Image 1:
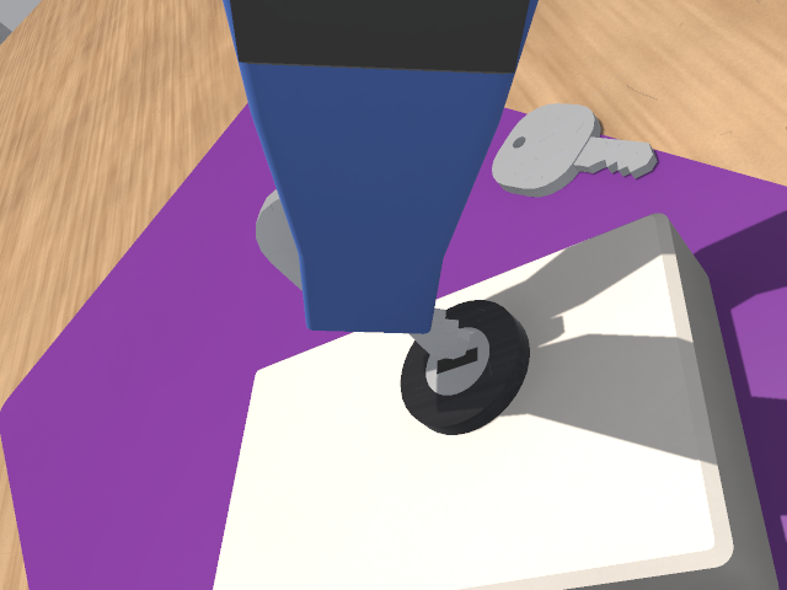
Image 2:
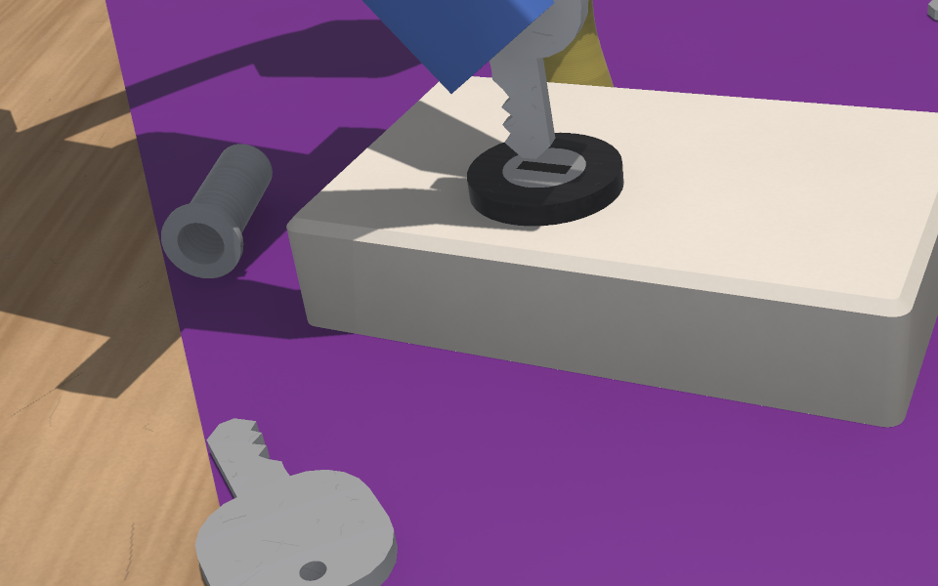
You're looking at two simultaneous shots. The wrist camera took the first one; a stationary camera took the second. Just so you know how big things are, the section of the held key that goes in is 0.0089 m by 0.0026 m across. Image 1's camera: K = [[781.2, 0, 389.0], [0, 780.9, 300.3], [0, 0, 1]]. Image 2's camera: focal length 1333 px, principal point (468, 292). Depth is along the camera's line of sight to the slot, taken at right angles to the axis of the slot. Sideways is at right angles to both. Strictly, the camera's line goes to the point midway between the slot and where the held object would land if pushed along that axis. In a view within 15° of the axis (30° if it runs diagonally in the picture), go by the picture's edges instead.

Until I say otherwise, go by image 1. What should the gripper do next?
Swing the held key's tail end 4° down in the image and 4° closer to the camera, pivoting on its tip. Move the held key 1.6 mm down in the image and 1.4 mm farther from the camera. Then push it straight in.
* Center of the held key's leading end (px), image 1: (459, 351)
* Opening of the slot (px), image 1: (457, 360)
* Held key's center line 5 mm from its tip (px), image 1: (444, 337)
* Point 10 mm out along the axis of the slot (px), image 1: (427, 336)
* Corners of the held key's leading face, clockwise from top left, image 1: (454, 348), (465, 344), (465, 355), (453, 359)
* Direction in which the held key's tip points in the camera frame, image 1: [0.60, 0.59, 0.54]
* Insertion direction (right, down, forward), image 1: [0.61, 0.51, 0.61]
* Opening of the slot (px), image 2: (544, 167)
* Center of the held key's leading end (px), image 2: (531, 154)
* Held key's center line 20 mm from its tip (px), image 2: (515, 54)
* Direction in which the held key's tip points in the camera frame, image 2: [0.17, 0.78, 0.61]
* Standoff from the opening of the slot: 2.4 mm
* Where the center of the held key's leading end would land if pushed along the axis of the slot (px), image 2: (533, 166)
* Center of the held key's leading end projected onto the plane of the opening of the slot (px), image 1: (466, 357)
